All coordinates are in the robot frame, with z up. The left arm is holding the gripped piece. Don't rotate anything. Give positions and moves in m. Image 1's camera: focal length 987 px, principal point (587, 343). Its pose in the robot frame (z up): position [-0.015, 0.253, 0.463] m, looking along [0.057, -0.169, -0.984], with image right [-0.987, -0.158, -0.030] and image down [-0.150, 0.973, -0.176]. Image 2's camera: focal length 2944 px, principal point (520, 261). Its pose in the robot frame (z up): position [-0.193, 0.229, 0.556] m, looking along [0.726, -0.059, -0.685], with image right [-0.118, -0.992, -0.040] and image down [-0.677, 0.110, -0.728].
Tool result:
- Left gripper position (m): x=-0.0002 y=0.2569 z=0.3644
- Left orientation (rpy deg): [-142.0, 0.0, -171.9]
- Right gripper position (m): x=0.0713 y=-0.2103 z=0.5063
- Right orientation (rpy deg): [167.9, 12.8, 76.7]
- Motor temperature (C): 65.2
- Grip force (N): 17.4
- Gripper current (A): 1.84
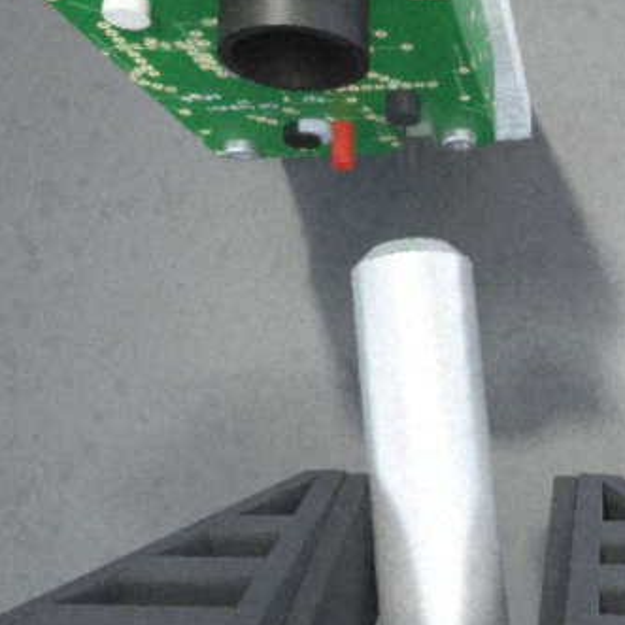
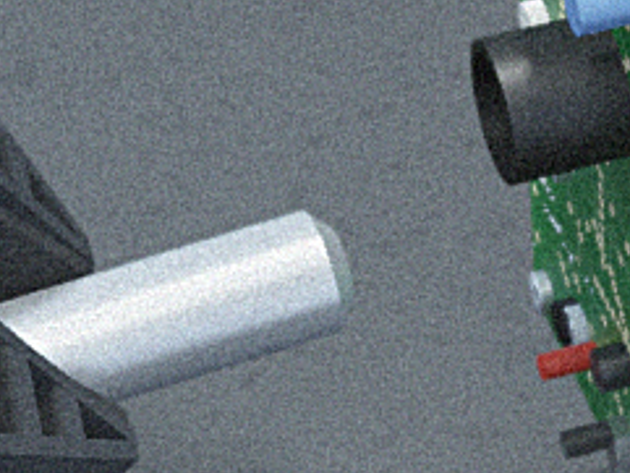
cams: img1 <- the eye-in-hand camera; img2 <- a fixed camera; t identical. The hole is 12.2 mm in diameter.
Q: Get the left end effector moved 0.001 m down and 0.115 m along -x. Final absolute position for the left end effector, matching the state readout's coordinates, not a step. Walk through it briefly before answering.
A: Now at x=-0.0002 y=0.2569 z=0.3644
Move by x=-0.1150 y=0.0000 z=-0.0010
x: -0.0002 - 0.1150 = -0.1152
y: 0.2569 + 0.0000 = 0.2569
z: 0.3644 - 0.0010 = 0.3634
So: x=-0.1152 y=0.2569 z=0.3634

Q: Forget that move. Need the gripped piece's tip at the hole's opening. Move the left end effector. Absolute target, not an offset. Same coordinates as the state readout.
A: x=0.0137 y=0.2406 z=0.3693
